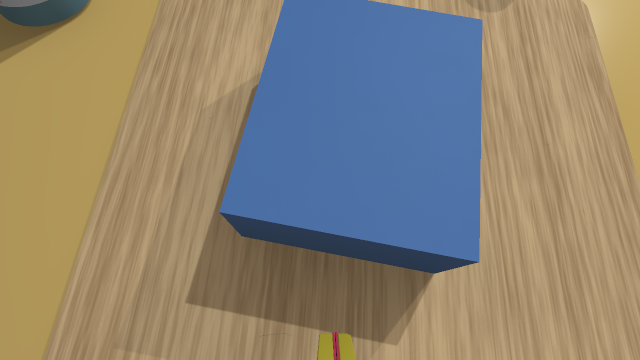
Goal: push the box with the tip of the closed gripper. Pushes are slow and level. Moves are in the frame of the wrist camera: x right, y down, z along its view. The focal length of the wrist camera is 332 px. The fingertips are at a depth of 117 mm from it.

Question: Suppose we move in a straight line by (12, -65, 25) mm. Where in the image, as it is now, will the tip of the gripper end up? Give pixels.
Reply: (360, 159)

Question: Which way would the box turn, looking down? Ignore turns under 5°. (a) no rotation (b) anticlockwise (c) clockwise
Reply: a

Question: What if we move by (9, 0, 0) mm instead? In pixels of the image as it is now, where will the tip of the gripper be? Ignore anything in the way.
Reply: (359, 339)

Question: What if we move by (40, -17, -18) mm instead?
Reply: (469, 312)

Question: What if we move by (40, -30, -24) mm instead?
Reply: (481, 272)
